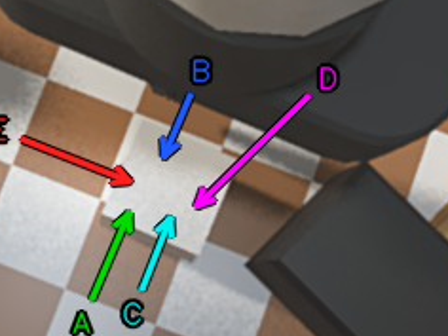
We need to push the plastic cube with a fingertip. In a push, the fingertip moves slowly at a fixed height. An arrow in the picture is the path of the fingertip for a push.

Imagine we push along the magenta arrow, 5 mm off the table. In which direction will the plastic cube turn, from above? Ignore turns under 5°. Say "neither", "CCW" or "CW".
CW
